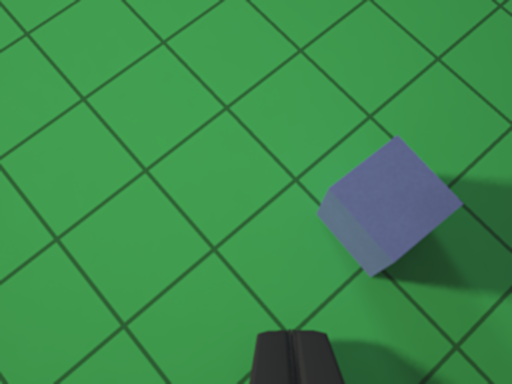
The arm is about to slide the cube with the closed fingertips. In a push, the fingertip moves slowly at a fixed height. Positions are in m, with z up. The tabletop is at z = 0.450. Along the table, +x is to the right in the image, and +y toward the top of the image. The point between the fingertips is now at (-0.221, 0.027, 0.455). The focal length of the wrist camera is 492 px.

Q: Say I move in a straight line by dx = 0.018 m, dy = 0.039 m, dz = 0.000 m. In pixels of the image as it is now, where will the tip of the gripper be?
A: (358, 178)

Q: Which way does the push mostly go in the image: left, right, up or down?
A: up

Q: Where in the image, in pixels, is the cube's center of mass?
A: (383, 209)

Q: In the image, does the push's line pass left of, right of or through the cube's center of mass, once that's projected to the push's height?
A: Left of it

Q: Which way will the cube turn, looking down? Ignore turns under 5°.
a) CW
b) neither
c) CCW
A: a

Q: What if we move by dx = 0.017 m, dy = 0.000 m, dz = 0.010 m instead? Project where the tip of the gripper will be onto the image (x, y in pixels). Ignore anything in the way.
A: (374, 334)
